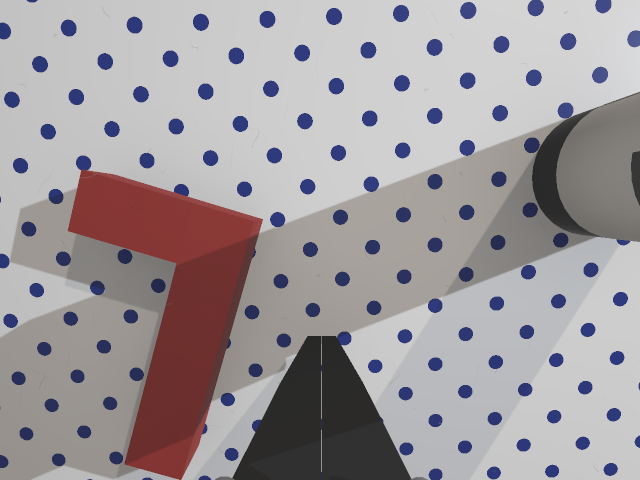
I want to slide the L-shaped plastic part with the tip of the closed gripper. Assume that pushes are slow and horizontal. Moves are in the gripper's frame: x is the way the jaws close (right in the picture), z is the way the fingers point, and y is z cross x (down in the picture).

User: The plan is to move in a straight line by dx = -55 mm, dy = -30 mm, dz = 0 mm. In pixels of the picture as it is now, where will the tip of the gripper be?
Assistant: (190, 279)

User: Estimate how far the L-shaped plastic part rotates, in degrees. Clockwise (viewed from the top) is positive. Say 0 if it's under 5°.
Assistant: -21
